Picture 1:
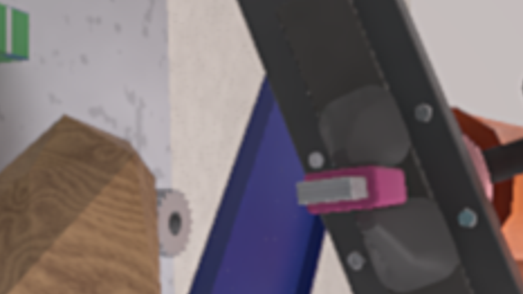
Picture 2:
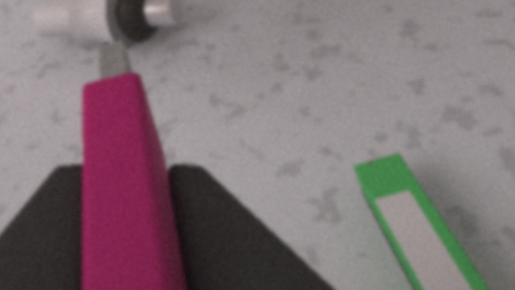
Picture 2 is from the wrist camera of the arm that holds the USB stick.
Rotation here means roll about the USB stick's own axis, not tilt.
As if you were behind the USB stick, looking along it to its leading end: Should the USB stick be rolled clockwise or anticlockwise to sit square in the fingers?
Clockwise
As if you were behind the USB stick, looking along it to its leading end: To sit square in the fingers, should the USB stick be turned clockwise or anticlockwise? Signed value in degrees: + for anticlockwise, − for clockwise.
-16.1
